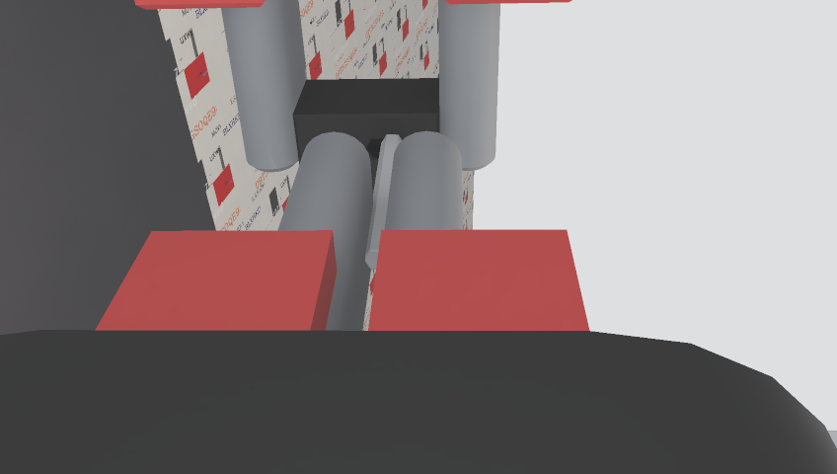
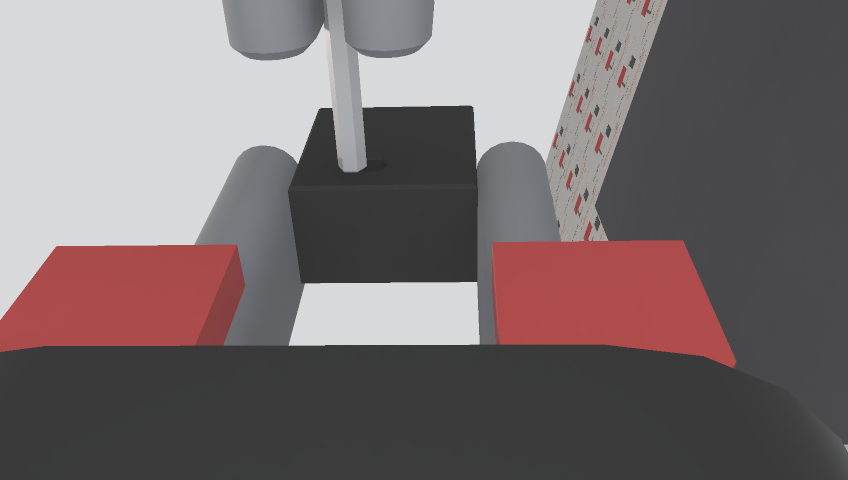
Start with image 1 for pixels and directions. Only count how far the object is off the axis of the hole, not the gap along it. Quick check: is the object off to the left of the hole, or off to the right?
It's off to the right.

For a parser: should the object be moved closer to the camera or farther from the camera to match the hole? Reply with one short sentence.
It should be moved farther from the camera.

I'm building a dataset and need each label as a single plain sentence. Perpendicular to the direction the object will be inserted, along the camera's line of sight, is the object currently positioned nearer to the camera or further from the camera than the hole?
It is positioned nearer to the camera.
